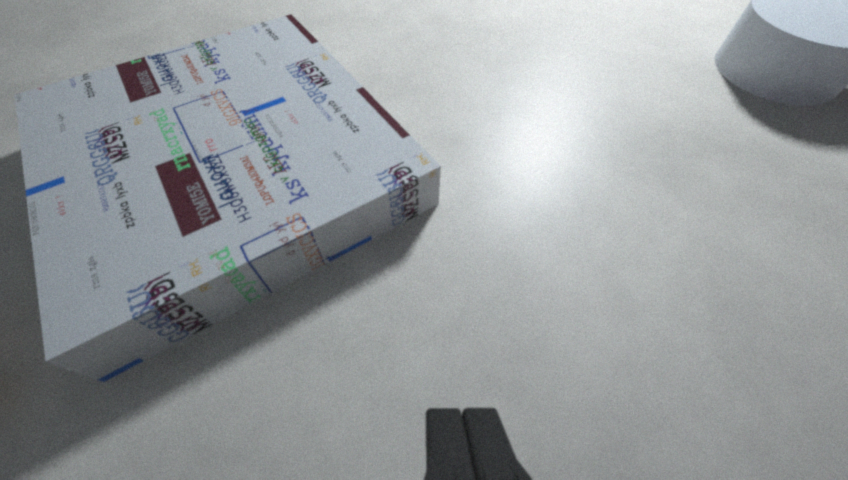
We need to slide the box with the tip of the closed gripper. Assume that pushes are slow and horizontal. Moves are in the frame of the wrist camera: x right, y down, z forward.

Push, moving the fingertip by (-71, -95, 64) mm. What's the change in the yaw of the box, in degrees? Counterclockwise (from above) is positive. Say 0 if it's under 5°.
17
